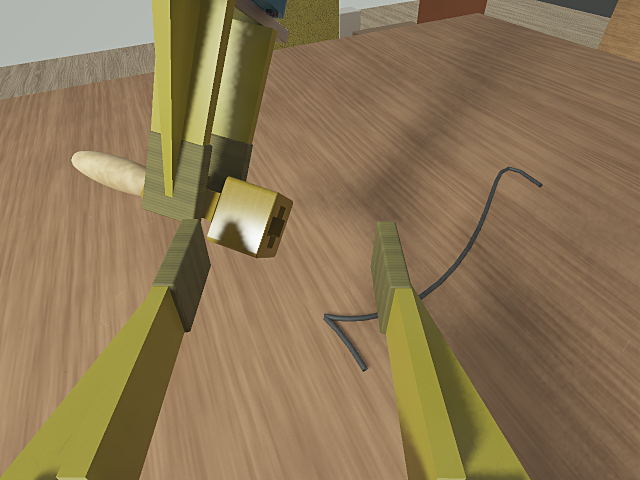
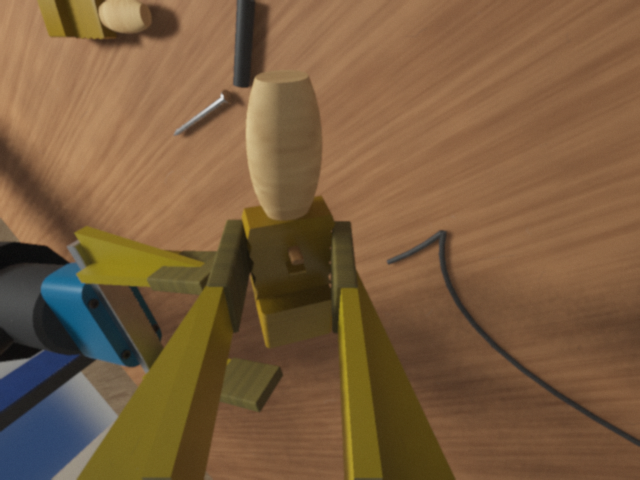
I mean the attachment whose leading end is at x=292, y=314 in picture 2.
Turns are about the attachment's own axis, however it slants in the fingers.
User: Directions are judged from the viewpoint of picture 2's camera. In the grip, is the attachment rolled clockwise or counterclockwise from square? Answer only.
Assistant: Counterclockwise
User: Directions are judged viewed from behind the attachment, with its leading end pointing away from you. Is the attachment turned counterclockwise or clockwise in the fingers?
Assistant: Counterclockwise
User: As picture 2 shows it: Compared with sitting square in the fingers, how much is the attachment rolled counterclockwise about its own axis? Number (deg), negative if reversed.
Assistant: +17
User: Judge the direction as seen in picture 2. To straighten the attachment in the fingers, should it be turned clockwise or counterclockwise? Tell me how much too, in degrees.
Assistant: Clockwise, 17 degrees
